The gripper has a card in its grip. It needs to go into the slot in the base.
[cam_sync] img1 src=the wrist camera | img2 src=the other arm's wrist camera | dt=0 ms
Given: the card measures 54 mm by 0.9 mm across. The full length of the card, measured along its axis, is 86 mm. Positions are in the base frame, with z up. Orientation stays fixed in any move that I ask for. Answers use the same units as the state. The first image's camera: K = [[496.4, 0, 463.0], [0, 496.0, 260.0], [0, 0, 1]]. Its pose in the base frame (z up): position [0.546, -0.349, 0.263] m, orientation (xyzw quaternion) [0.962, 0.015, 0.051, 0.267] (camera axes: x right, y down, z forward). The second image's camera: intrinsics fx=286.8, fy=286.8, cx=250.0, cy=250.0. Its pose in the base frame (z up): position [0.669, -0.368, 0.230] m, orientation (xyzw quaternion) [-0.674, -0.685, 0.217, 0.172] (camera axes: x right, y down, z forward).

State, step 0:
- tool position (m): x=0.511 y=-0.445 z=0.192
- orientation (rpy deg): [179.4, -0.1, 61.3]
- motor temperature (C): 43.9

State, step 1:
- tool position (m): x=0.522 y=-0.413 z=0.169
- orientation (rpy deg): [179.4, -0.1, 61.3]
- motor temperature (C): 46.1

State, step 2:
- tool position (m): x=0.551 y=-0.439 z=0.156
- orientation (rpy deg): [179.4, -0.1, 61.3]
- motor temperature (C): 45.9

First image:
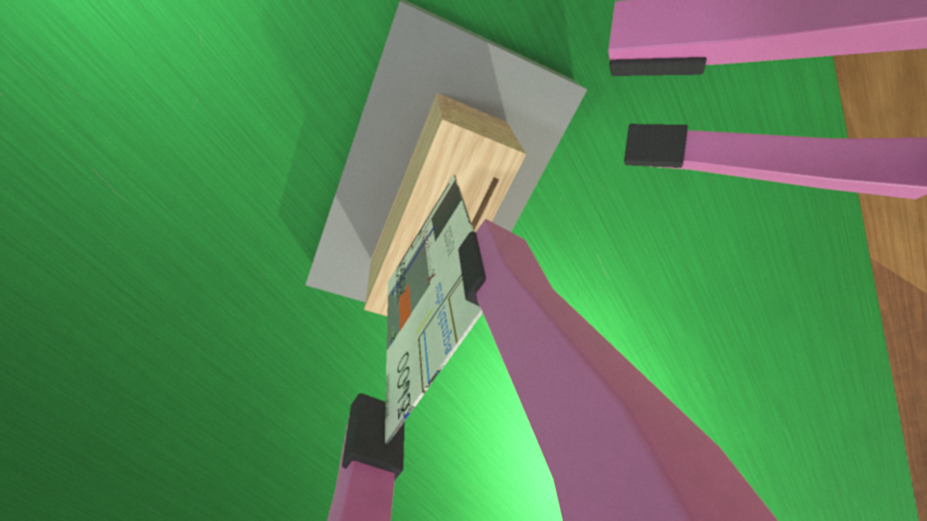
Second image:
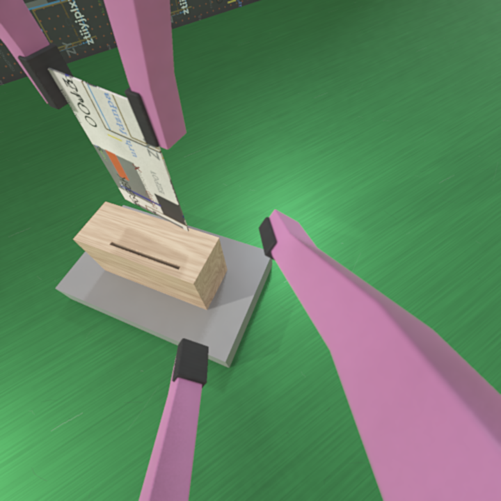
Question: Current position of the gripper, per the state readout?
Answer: x=0.551 y=-0.439 z=0.156

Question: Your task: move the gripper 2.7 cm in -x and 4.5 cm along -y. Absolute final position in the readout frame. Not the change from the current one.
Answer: x=0.524 y=-0.484 z=0.156

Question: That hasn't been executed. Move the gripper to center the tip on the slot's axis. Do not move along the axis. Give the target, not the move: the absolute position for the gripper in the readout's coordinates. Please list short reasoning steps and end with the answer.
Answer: Now at x=0.551 y=-0.439 z=0.156
Move by x=0.022 y=-0.009 z=0.000
x: 0.551 + 0.022 = 0.573
y: -0.439 - 0.009 = -0.448
z: 0.156 + 0.000 = 0.156
=> x=0.573 y=-0.448 z=0.156

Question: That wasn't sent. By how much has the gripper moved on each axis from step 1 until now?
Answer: x=0.029 y=-0.026 z=-0.013
